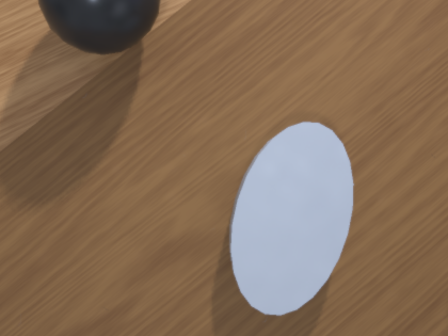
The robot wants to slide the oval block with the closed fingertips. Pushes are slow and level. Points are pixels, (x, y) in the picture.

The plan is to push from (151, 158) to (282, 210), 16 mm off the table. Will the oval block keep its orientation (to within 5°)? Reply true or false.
true
